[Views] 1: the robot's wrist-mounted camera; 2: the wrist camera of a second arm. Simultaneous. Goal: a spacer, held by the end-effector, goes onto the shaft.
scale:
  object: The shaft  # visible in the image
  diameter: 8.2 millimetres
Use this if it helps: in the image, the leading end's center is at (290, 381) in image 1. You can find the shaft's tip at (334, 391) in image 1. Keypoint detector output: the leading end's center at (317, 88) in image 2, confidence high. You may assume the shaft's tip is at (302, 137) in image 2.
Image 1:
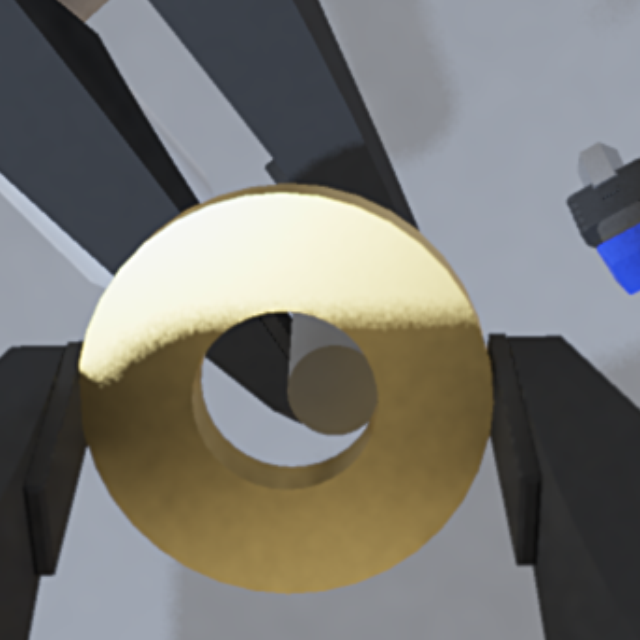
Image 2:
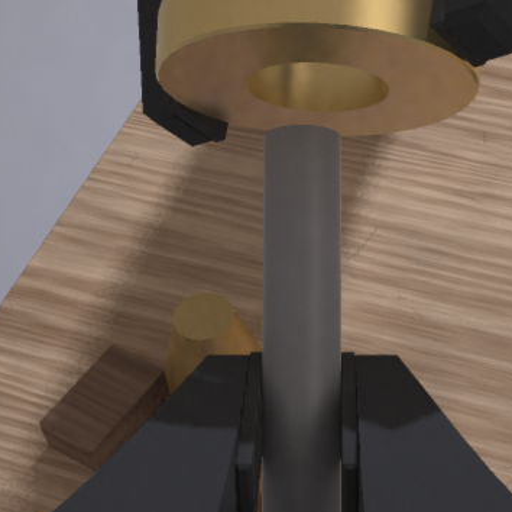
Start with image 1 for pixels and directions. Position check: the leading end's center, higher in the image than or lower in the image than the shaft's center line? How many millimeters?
2 mm higher
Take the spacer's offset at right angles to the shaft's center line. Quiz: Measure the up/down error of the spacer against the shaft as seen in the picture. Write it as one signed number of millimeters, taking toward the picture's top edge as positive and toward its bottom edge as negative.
+2 mm
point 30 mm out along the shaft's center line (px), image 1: (339, 507)
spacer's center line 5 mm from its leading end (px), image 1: (286, 397)
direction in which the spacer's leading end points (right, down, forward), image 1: [0.04, -0.29, 0.96]
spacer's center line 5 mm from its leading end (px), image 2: (319, 41)
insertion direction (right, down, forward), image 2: [0.00, 1.00, -0.10]
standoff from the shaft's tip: 4 mm
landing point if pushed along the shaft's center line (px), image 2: (317, 125)
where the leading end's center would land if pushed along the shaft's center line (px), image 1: (291, 370)
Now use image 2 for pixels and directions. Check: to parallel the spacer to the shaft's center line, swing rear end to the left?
yes
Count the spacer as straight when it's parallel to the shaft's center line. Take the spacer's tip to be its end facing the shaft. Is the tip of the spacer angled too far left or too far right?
Too far left
